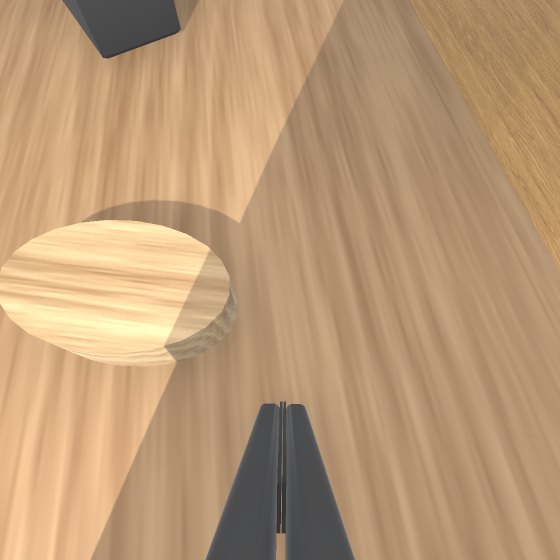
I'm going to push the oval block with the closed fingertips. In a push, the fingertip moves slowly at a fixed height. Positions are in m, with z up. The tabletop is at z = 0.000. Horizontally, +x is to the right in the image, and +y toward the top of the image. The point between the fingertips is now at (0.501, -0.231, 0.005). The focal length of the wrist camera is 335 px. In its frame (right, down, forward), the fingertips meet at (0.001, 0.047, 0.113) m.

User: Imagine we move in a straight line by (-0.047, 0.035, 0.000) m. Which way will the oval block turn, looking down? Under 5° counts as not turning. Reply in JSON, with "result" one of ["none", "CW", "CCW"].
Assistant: {"result": "none"}
